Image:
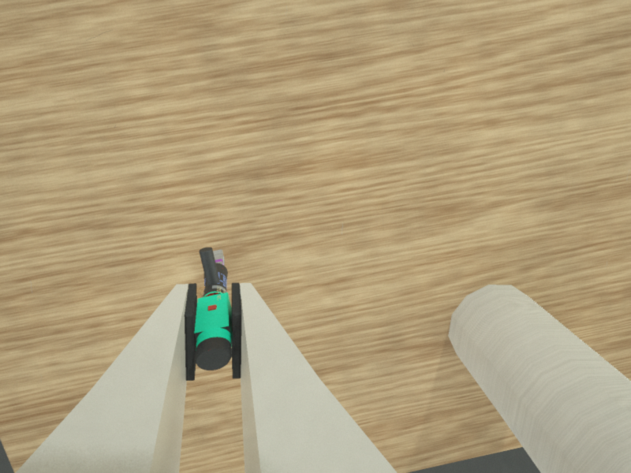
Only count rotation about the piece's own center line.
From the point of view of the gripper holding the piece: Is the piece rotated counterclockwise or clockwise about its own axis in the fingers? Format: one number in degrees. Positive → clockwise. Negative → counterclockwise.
-12
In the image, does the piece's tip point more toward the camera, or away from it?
Away
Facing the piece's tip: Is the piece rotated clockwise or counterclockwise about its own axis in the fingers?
Clockwise
